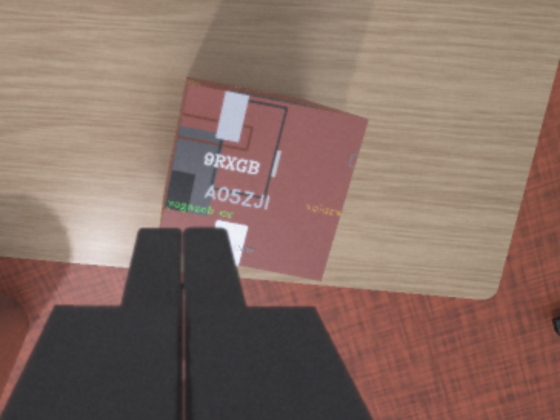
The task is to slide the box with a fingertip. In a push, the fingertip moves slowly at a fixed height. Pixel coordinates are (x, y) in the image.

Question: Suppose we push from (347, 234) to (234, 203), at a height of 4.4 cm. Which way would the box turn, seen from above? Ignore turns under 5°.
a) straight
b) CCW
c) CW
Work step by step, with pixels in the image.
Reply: In the image, it goes mostly left.
The center of mass is at (243, 162).
The push's line passes below the center of mass.
Pushing left, below the center of mass, turns it clockwise.
Answer: c
